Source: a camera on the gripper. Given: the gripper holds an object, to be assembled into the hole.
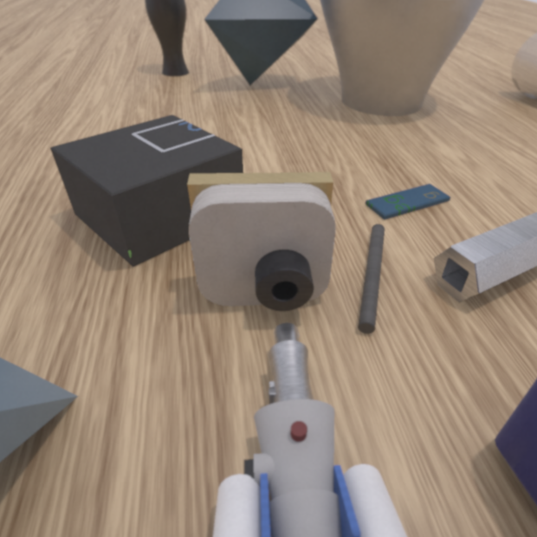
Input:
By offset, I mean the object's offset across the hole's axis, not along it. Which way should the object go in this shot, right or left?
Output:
It should go right.

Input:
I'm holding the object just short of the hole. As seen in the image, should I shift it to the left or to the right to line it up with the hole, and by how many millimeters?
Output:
To the right, 0.9 mm

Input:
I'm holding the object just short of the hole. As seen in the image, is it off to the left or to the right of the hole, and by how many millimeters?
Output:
To the left, 0.9 mm

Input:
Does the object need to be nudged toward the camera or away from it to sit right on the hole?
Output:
Toward it

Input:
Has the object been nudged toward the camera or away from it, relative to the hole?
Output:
Away from it

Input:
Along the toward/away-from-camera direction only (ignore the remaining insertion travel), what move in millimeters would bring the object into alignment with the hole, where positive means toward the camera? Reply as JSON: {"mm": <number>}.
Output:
{"mm": 6.8}
